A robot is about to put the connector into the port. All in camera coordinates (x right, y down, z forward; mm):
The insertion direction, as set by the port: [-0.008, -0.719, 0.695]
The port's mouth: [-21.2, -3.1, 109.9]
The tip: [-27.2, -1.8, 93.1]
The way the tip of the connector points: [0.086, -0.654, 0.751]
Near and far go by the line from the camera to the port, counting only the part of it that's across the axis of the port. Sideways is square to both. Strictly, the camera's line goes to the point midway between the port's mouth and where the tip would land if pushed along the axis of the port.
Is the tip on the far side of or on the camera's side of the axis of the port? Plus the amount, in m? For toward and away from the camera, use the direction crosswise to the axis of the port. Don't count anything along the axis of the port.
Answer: camera's side, 0.0086 m
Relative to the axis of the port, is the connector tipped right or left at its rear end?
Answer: left
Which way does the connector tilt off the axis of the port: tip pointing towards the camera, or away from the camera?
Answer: away
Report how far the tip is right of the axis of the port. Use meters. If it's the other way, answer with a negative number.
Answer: -0.0093
